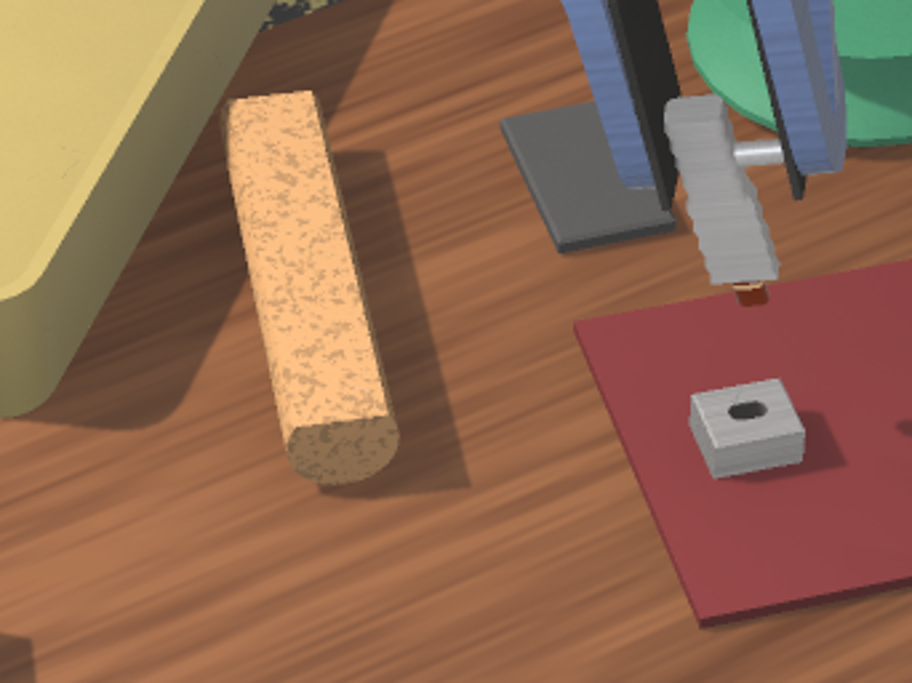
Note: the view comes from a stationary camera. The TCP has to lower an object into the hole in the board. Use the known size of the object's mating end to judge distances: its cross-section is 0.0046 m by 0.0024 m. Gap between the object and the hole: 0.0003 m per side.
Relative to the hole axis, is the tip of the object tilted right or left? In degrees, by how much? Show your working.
Tip at x=753, y=300
30 mm back along its center line: x=706, y=151
If it were straight, that would be at x=764, y=136
The difference has a component of 57.6 px left
At about 7.48 px/mm, that's 57.6 / 7.48 = 7.7 mm
Its top leans asin(7.7 / 30) = 15° that way, so its tip points right
Answer: 15 deg right

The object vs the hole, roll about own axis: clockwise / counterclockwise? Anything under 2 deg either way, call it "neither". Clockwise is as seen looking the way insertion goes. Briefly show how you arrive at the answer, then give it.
Across its tip, its midline runs from x=737, y=301 to x=770, y=298
Matched to the hole, that would run from x=738, y=306 to x=769, y=293
So it's rolled about 24° clockwise
Answer: clockwise

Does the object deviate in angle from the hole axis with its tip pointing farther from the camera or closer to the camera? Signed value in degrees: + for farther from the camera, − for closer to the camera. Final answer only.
5

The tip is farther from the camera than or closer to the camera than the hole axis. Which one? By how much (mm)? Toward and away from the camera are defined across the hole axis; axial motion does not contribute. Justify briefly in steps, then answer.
Tip at x=753, y=300, hole at x=747, y=410
Gap along the axis ≈ 15.9 mm
Pushed straight in, it lands at x=748, y=382
Its miss has a component of 28.5 px farther from the camera
Scale that way ≈ 4.94 px/mm
Offset = 28.5 / 4.94 = 5.8 mm
Answer: 5.8 mm farther

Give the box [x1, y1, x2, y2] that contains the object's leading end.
[737, 293, 770, 306]

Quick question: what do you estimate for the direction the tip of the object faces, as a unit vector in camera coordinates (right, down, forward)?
[0.29, 0.71, 0.64]

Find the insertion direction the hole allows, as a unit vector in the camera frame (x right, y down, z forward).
[0.02, 0.78, 0.63]

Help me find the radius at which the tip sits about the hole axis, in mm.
5.8
